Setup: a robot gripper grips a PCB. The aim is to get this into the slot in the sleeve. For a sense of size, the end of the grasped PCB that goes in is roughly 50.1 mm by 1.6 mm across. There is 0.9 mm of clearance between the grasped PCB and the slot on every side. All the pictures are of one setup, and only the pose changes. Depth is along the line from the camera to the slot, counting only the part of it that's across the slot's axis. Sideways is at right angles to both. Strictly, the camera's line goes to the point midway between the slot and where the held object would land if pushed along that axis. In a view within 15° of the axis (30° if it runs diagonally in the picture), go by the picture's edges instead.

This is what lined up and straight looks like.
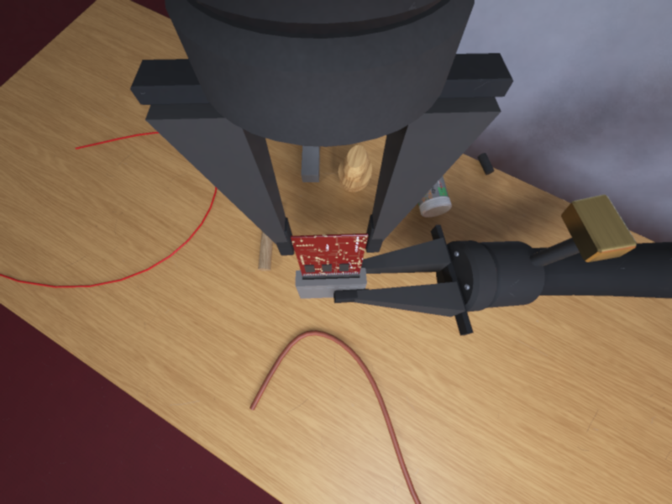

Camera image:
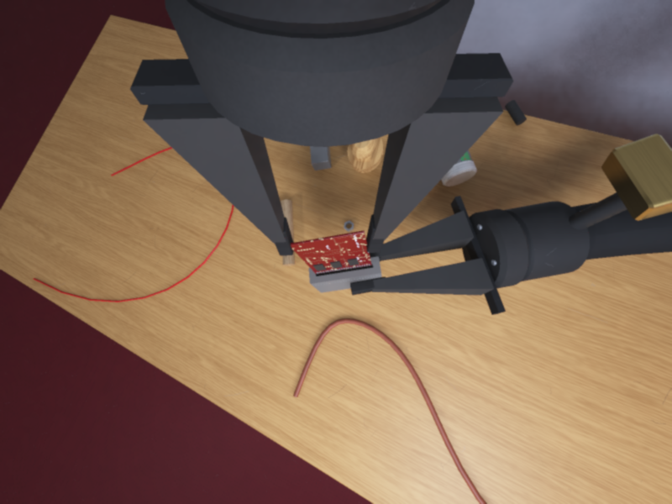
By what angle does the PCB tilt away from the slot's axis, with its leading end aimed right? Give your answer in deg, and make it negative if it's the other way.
0
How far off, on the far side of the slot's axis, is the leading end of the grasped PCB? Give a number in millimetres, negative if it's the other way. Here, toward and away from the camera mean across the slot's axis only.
0.8
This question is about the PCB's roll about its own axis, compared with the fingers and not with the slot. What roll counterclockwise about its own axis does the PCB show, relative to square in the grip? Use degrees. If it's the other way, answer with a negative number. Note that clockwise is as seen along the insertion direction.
4
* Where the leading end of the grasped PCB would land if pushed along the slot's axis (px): (343, 269)

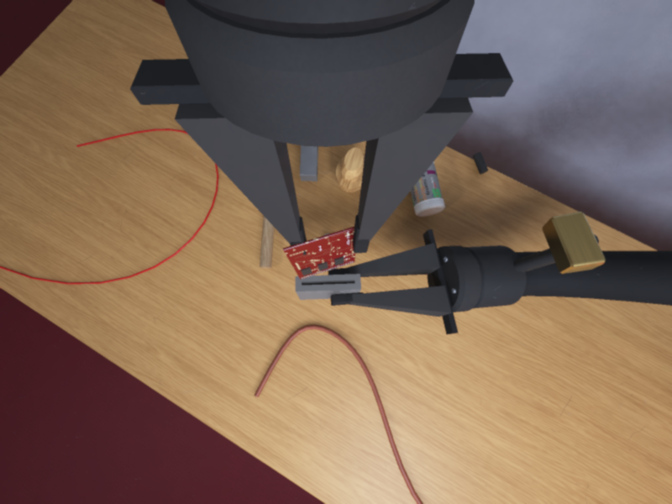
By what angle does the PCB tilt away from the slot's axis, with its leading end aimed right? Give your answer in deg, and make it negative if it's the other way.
2
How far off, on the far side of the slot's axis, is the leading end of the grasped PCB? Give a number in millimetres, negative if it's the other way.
3.6
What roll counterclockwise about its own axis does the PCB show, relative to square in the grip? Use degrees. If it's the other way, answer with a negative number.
16
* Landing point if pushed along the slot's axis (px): (328, 279)

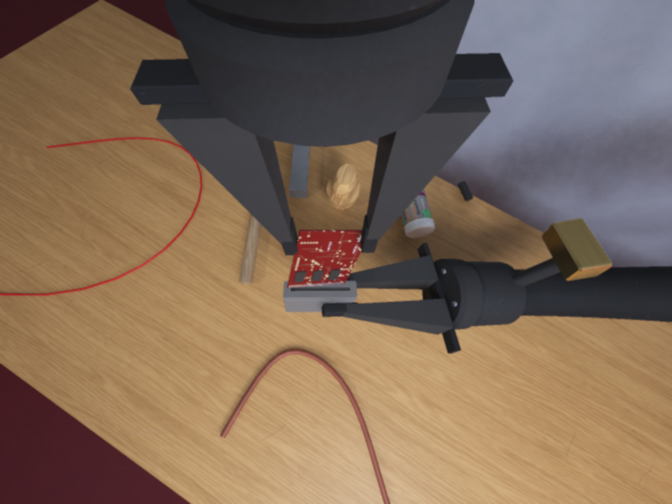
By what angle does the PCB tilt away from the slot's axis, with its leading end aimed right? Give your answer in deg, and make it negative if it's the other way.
-8
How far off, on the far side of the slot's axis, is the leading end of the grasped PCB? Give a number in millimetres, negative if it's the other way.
-0.4
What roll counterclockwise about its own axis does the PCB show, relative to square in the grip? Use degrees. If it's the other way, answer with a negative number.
11
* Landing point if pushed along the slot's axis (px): (316, 288)
